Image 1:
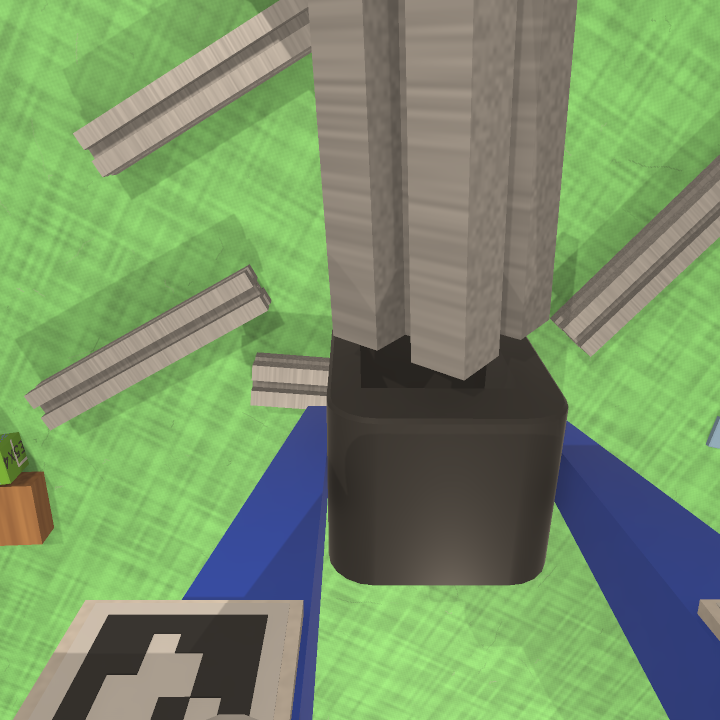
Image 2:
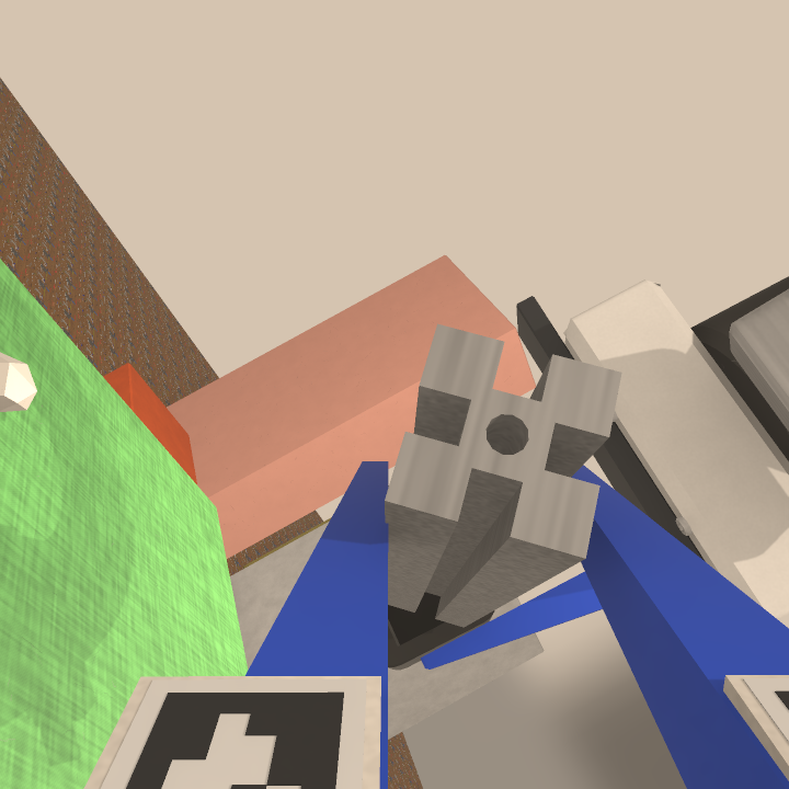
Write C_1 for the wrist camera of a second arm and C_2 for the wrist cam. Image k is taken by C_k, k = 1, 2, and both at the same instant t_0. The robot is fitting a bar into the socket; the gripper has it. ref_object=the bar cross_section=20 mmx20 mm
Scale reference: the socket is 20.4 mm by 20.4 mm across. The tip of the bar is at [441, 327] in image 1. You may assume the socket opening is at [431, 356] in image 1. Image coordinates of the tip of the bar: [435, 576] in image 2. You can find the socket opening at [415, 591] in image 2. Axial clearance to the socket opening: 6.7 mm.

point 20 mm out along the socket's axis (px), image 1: [439, 215]
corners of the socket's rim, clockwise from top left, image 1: [359, 330], [489, 330], [519, 388], [361, 388]
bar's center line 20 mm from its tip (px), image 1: [443, 171]
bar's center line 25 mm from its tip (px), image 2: [442, 563]
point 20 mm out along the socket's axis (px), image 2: [412, 581]
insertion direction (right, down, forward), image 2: [0.07, 0.38, 0.92]
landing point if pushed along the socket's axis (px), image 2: [435, 580]
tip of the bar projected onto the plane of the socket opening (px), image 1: [439, 374]

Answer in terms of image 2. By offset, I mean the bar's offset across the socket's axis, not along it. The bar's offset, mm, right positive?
5.3 mm

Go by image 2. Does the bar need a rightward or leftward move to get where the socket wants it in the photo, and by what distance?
Leftward, 5.3 mm

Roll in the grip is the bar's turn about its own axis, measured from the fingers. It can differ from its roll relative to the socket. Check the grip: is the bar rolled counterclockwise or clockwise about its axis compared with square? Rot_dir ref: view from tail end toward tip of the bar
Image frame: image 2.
clockwise

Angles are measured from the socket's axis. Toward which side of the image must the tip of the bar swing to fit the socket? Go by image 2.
Right

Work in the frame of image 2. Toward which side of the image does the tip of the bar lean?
Left

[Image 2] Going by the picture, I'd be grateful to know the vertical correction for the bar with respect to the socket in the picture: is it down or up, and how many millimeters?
Down, 2.9 mm

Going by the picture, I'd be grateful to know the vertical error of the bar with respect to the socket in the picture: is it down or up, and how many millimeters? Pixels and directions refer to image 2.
Up, 2.9 mm

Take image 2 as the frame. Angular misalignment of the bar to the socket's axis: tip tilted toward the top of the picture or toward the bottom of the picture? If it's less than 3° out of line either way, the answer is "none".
none

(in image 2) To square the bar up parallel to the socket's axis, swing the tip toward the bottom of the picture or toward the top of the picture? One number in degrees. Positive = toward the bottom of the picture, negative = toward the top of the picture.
1
